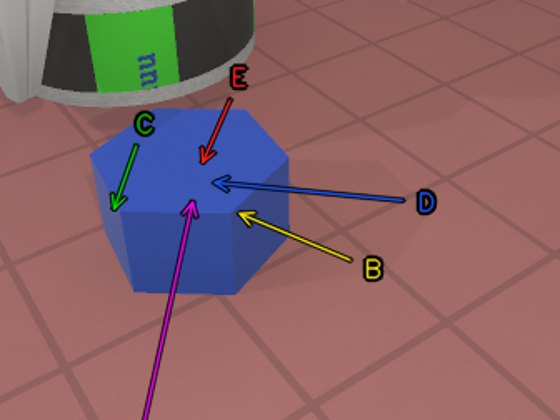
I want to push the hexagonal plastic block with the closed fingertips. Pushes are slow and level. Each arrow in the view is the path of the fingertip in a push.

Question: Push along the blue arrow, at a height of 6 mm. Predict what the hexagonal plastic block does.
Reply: It slides, and turns counterclockwise by about 25° (seen from above).

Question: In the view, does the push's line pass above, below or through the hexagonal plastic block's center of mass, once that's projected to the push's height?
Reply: Above it

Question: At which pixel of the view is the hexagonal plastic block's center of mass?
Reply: (192, 196)

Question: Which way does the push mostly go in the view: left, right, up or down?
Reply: left
